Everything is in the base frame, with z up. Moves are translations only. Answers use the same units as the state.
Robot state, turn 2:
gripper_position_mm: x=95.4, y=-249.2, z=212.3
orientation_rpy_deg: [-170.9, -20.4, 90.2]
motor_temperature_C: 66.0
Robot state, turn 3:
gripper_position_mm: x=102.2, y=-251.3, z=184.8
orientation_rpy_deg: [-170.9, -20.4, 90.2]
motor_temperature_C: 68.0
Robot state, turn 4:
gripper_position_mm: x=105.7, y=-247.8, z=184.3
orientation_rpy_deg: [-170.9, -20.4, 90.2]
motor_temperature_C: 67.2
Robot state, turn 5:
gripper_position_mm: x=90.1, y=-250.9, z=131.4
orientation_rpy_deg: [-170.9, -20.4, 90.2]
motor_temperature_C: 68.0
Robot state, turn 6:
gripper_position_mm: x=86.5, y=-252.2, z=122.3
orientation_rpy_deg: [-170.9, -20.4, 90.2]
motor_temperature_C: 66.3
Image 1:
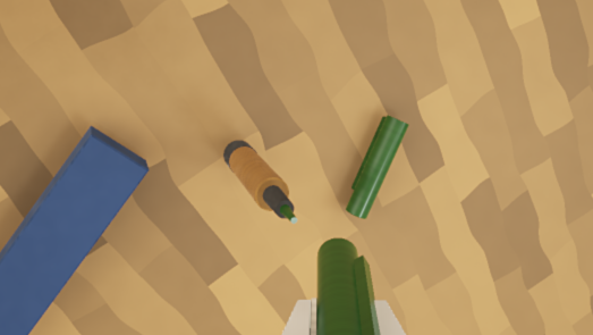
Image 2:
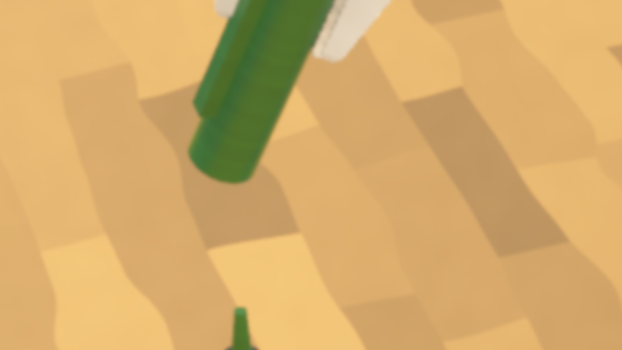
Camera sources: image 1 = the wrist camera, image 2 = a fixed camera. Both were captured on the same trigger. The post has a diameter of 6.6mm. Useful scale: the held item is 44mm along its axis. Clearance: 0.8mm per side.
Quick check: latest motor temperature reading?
66.3 C
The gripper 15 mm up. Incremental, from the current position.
x=0.0, y=0.0, z=15.0
